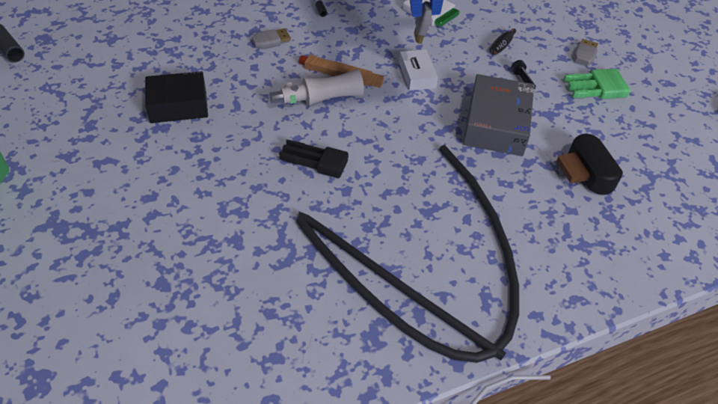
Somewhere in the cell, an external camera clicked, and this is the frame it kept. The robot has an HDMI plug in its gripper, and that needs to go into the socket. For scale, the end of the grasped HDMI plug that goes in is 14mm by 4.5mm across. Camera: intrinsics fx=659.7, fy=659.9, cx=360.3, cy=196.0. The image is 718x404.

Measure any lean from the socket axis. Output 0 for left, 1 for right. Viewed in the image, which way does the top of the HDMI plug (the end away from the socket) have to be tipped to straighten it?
0

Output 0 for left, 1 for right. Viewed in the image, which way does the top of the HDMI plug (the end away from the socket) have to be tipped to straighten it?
0

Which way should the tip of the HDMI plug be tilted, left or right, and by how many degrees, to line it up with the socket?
Right, 9 degrees

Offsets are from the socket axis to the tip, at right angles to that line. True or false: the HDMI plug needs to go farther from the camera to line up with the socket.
True

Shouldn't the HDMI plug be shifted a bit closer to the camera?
No

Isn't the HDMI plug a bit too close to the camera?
Yes
